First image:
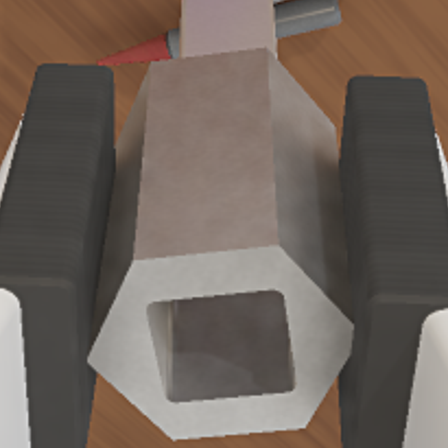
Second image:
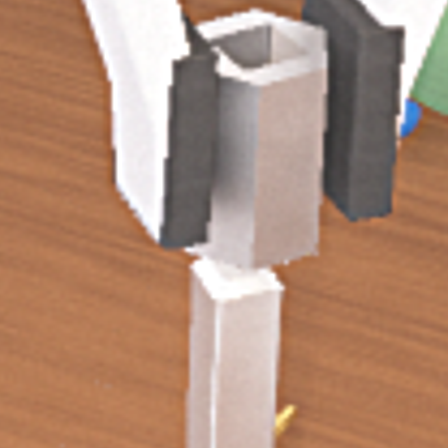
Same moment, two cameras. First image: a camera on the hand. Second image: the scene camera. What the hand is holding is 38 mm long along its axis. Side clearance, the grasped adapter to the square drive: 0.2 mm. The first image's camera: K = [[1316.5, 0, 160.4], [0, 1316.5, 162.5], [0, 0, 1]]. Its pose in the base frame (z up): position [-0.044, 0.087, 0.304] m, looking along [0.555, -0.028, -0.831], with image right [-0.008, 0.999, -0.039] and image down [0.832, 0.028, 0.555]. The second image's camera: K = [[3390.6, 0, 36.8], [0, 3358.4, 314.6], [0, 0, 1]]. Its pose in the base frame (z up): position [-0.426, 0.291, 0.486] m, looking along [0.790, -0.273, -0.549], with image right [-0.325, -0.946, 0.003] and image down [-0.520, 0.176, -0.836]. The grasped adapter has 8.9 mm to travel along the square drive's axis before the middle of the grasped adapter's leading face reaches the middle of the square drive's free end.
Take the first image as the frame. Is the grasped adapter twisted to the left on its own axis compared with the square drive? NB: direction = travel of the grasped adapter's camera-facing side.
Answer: Yes
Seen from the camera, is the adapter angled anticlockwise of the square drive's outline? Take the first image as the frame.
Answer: Yes
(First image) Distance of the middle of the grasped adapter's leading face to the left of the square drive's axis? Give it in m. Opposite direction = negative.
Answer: 0.0005
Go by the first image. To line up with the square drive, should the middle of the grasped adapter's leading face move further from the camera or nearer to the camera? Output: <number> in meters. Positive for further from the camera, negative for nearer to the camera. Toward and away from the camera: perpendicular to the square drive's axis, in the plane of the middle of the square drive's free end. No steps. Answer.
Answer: 0.0032
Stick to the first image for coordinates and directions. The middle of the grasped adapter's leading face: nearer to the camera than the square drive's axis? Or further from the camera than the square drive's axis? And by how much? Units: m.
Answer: Nearer, 0.0032 m
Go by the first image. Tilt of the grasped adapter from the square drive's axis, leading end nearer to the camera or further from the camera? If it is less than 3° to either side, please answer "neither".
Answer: neither
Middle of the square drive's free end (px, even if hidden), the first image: (226, 121)
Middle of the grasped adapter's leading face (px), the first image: (222, 137)
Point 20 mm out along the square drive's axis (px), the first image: (227, 213)
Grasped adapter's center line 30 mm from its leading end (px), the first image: (222, 297)
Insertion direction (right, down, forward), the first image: [0.04, -0.55, 0.83]
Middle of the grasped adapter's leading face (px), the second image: (249, 232)
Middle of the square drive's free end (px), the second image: (237, 266)
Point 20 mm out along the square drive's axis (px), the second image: (241, 170)
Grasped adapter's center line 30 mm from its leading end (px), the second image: (255, 85)
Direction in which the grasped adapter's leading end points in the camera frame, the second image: [0.00, 0.84, 0.55]
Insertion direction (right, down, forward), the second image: [0.00, 0.84, 0.55]
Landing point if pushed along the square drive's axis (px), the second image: (247, 274)
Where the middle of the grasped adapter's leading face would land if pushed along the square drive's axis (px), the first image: (222, 99)
